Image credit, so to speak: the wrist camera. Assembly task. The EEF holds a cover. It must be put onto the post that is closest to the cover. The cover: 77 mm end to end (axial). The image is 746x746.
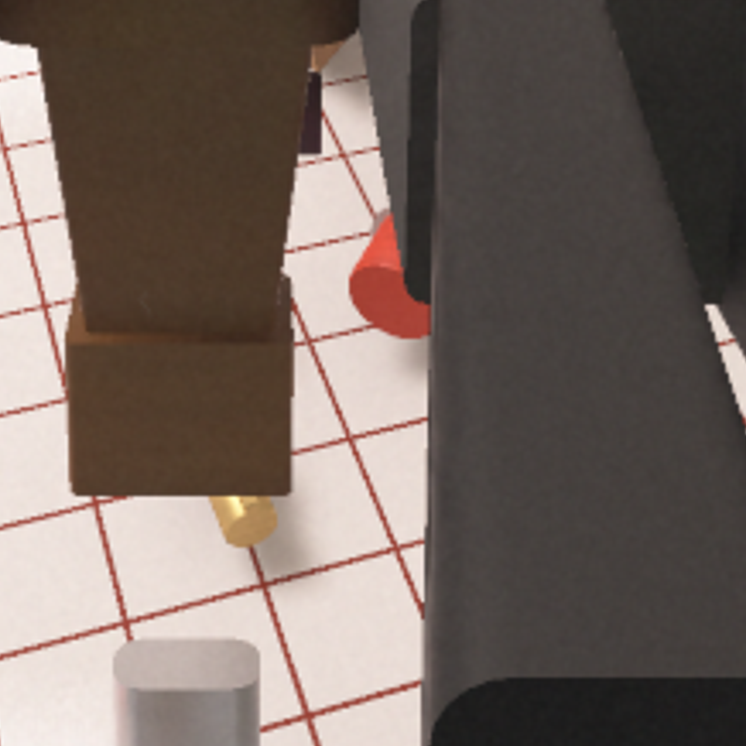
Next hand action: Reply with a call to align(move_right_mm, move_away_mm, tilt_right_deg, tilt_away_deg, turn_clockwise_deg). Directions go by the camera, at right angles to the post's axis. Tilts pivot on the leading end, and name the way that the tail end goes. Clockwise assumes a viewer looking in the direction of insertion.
align(0.0, 0.0, 0, 0, 0)

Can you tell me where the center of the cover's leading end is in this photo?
(183, 457)

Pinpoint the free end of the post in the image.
(186, 663)

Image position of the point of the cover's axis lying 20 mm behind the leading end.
(180, 237)

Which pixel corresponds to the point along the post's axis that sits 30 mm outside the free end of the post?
(182, 352)

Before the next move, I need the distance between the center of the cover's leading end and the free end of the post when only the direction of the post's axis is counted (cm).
2.0

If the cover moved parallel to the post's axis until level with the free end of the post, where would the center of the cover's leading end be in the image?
(186, 663)
